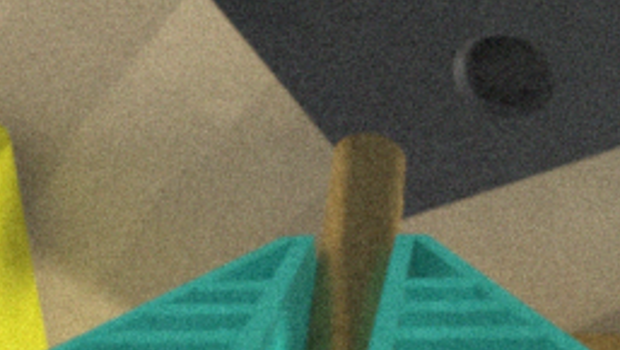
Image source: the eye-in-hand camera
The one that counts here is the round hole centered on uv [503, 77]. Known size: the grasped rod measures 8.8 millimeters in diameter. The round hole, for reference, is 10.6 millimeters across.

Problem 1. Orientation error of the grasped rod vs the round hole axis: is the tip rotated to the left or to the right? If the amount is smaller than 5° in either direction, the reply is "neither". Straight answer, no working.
Left
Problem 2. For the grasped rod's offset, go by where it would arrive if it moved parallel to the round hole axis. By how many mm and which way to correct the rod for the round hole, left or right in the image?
11.6 mm right
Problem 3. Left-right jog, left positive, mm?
-11.6 mm
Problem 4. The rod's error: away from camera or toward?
Away from the camera.
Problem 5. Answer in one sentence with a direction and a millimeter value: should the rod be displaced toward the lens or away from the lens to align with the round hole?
It should be displaced 10.6 mm toward the lens.
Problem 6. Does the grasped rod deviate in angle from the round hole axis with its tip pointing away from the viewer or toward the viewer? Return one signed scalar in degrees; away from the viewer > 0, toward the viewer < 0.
4
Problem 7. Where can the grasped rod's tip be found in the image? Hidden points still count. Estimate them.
(368, 161)
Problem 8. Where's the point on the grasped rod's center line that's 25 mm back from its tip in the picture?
(352, 321)
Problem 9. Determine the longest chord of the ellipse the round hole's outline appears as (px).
87 px
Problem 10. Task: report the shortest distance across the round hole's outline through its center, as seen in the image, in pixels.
70 px
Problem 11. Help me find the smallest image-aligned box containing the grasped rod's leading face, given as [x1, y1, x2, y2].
[332, 133, 405, 188]
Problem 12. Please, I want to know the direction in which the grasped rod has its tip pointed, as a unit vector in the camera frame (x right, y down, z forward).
[-0.01, -0.71, 0.70]
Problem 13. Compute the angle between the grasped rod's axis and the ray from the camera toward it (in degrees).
41°
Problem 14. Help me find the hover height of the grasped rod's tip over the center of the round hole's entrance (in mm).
11.1 mm
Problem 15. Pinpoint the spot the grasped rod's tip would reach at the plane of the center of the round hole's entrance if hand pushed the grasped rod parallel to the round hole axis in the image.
(392, 105)
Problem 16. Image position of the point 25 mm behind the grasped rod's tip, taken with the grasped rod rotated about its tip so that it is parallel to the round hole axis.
(300, 317)
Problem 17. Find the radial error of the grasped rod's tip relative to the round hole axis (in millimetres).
15.7 mm
